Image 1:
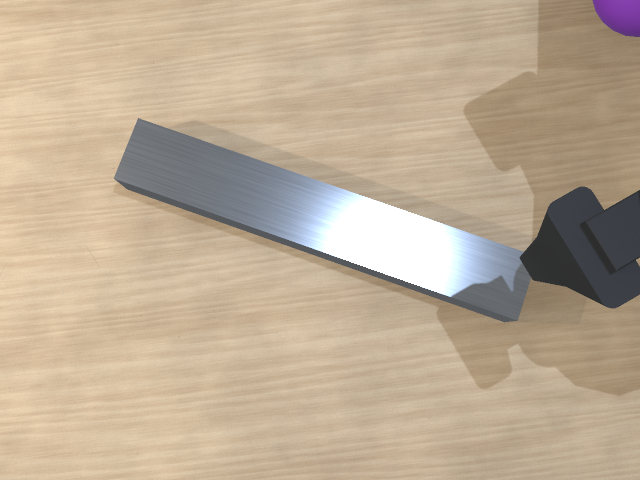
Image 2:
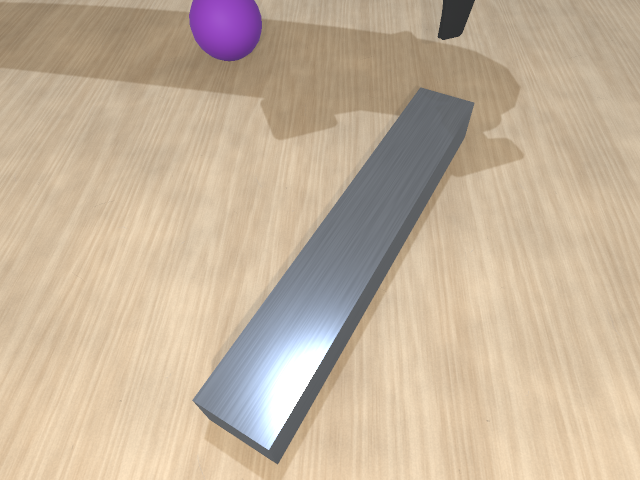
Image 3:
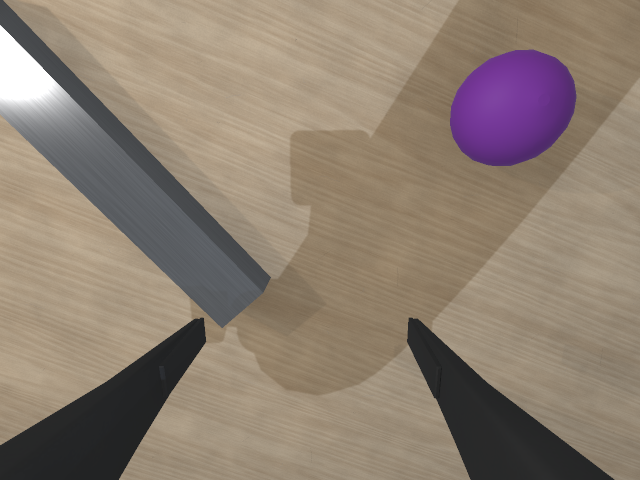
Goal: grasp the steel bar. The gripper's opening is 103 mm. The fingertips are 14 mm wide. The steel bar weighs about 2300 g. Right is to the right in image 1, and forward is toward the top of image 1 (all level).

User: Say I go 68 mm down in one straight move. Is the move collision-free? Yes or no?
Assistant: No
